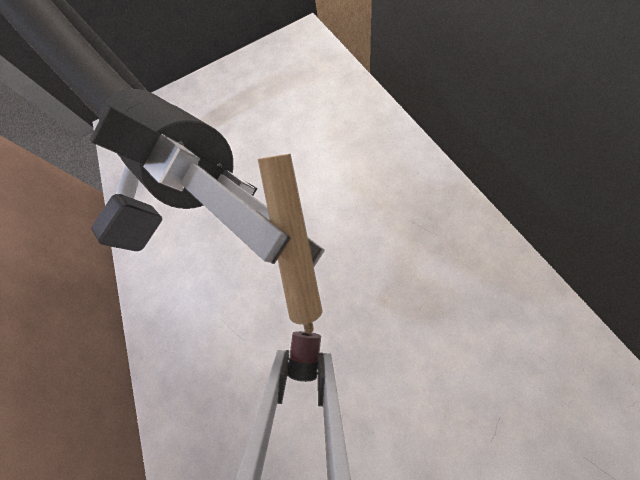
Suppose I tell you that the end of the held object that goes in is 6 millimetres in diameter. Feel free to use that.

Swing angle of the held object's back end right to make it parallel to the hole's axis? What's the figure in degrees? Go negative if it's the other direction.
+15

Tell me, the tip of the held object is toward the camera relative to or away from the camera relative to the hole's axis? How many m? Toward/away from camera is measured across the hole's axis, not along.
Unclear from this view: somewhere between 0.0020 m toward and 0.0100 m away. A closer look or another angle would help.

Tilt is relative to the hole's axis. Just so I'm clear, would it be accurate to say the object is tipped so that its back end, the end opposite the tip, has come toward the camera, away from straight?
Yes

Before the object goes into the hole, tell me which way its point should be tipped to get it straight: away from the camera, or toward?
Toward
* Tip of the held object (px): (309, 330)
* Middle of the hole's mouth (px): (306, 334)
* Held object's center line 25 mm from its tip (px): (302, 296)
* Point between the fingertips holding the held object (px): (299, 255)
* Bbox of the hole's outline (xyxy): [301, 333, 312, 335]
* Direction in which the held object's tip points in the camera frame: [0.15, 0.92, 0.36]
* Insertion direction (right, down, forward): [-0.11, 0.98, -0.16]
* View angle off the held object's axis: 50°
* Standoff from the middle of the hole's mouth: 0.0029 m
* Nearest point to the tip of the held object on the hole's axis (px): (307, 329)
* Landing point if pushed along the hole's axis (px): (308, 334)
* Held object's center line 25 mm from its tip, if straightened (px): (313, 289)
